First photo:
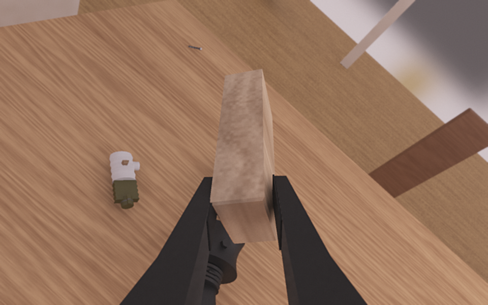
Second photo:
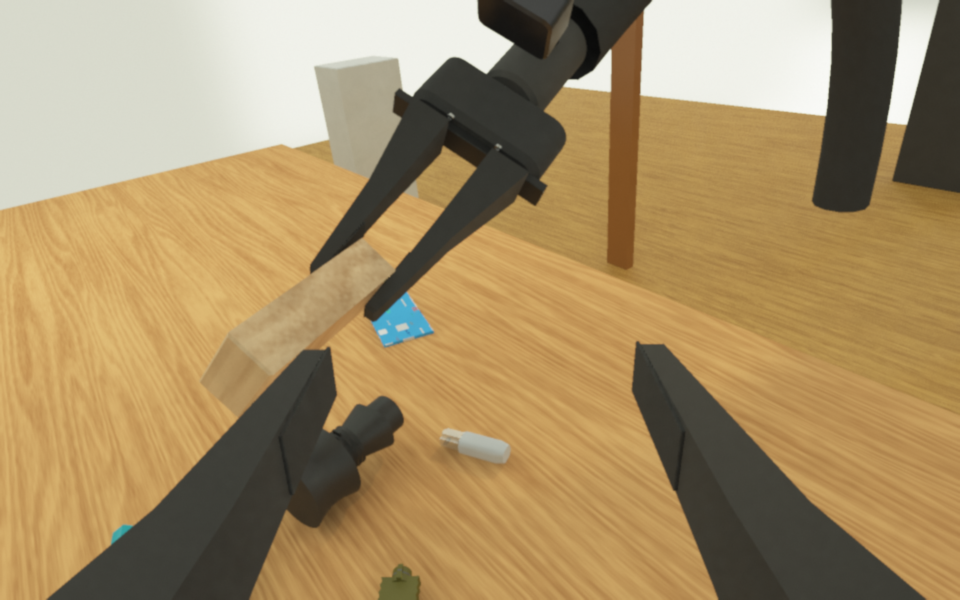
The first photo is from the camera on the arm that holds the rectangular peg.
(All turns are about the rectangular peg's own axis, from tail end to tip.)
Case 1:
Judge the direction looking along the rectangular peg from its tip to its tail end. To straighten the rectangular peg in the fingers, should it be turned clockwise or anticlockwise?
anticlockwise
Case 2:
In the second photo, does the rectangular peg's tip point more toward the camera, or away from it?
toward
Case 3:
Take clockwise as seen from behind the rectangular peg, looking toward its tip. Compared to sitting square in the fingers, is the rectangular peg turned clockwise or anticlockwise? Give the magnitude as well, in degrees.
11.3° anticlockwise
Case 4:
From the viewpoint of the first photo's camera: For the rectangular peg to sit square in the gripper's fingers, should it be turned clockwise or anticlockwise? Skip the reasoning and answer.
clockwise
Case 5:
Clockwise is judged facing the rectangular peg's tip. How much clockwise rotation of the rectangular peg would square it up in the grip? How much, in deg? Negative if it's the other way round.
-11.3
